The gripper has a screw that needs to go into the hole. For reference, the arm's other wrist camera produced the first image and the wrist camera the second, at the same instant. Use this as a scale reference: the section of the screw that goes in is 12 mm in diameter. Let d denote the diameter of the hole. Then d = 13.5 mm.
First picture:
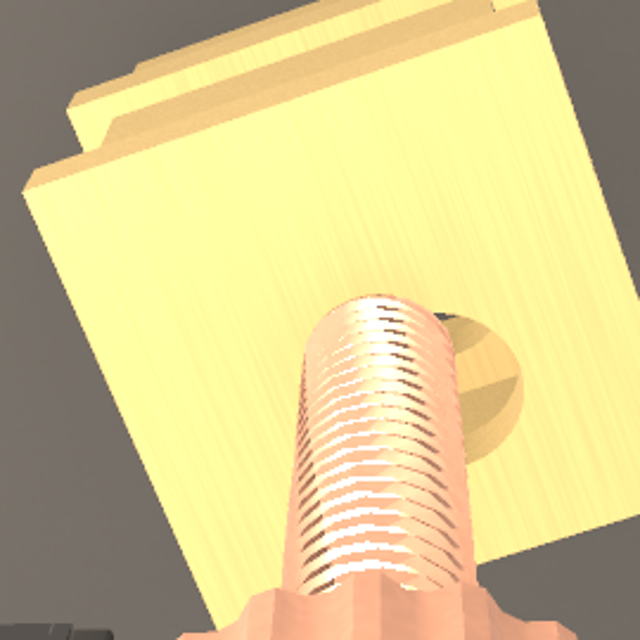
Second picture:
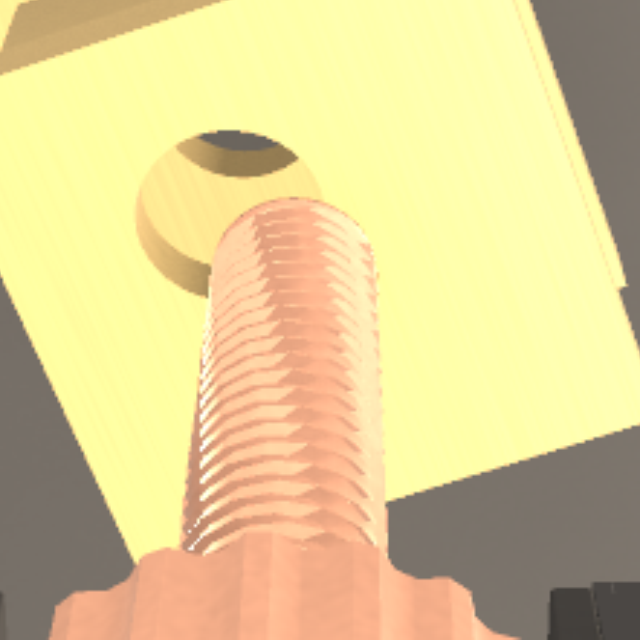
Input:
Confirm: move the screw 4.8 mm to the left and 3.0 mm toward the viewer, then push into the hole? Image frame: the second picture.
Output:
Yes. It's already straight, so go ahead.
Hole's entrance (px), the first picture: (437, 392)
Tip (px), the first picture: (379, 361)
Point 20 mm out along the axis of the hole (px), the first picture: (446, 531)
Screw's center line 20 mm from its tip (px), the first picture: (379, 498)
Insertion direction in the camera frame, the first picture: [0.00, -0.29, 0.96]
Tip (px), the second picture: (294, 268)
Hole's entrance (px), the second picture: (230, 216)
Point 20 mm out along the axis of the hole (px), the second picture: (215, 367)
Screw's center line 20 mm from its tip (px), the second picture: (288, 426)
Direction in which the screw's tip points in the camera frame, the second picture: [-0.02, -0.35, 0.94]
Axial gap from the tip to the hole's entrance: 1.4 mm
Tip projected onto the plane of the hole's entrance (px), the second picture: (294, 258)
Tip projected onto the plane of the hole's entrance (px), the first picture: (379, 353)
